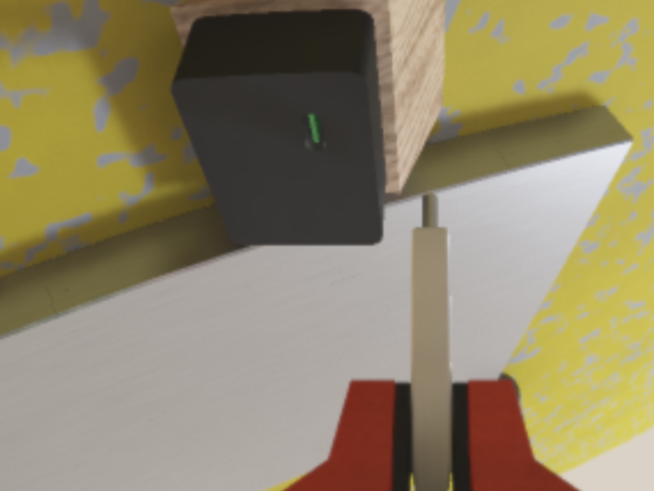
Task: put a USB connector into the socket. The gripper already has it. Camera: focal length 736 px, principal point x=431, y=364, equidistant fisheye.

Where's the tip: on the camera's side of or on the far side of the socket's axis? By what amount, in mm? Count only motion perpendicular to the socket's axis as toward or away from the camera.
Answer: far side, 8.9 mm

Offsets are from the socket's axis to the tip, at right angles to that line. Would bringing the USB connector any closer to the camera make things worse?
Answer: No

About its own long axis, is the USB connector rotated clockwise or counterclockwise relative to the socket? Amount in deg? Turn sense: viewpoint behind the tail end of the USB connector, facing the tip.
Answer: 0 degrees

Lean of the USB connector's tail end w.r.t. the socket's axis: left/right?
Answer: right

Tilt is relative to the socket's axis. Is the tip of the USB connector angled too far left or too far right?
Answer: Too far left

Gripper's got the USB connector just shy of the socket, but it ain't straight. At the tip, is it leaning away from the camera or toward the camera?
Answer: Toward

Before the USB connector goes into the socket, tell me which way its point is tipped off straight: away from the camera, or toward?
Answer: Toward

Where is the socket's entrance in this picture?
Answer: x=313, y=132

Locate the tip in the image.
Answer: x=430, y=206

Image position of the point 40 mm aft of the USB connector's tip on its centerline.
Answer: x=431, y=448

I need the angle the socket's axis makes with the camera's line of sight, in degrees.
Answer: 50 degrees

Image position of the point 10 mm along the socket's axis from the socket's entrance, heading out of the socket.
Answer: x=306, y=183

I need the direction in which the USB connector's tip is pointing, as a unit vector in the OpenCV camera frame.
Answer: [-0.01, -0.94, 0.35]

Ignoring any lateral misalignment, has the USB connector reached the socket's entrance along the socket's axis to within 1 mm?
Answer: no

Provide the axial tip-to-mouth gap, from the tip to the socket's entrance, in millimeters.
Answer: 6.2 mm

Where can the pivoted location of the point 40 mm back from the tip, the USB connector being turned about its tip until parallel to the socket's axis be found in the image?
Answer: x=423, y=445

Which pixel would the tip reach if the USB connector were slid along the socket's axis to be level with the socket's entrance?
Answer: x=430, y=176

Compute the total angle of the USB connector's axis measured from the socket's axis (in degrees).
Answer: 3 degrees
